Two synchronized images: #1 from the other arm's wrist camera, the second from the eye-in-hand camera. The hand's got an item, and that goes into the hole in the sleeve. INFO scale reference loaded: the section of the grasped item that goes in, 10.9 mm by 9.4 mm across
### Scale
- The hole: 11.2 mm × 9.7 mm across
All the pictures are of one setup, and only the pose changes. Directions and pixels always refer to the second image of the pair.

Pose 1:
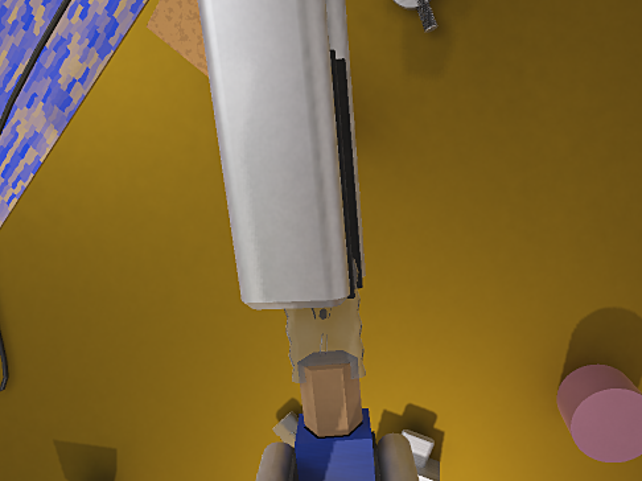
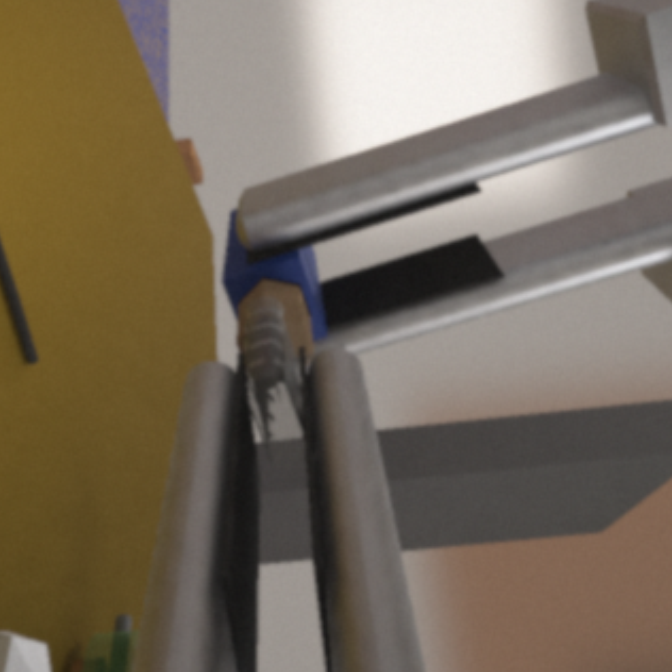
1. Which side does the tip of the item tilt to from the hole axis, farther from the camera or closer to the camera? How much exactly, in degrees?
0°
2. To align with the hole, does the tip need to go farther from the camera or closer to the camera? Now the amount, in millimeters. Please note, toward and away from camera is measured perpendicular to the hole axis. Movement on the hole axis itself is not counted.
0 mm
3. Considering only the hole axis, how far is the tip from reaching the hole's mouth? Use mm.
0 mm

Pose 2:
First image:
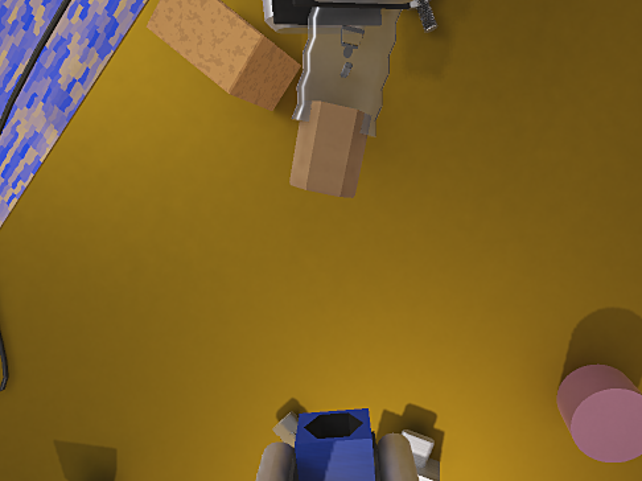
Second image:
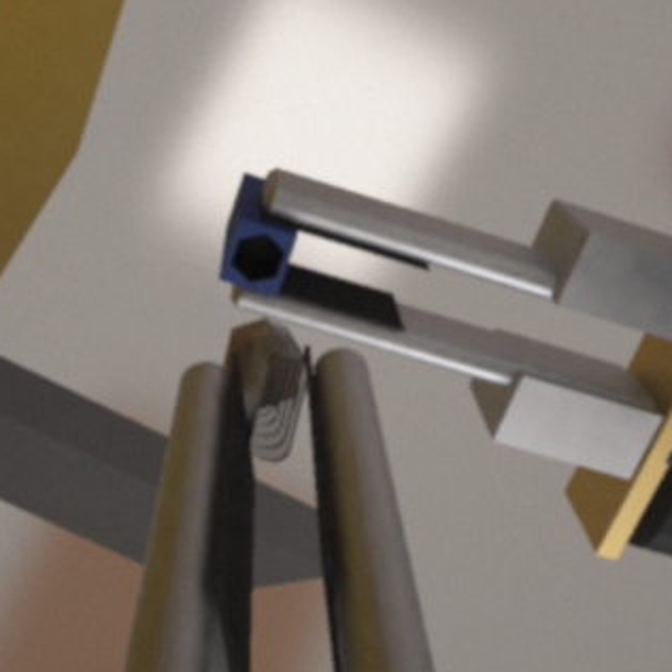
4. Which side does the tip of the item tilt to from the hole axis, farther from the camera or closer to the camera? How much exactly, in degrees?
16° farther
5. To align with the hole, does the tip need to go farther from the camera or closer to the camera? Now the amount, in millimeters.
2 mm farther
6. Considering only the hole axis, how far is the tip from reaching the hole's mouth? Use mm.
42 mm

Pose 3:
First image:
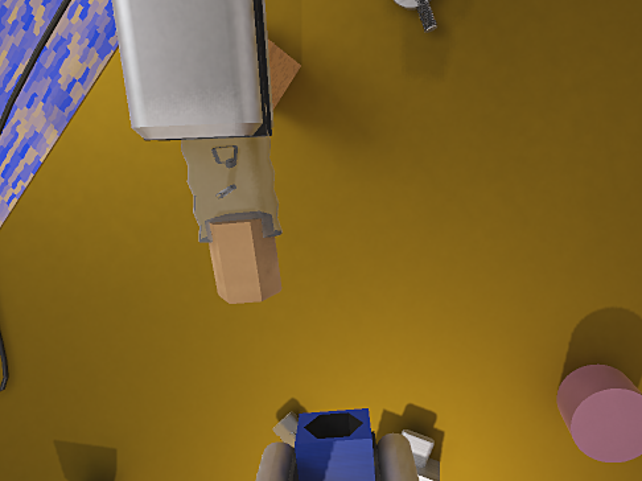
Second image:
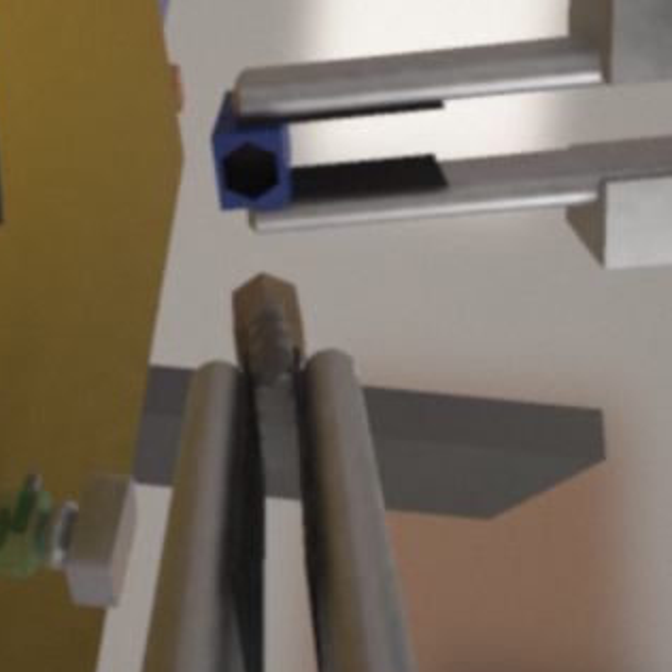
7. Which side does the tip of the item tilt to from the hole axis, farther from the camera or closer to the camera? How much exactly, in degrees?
1° farther
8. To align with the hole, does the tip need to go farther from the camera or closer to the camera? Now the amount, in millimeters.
11 mm closer
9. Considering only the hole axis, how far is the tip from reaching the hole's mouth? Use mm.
27 mm
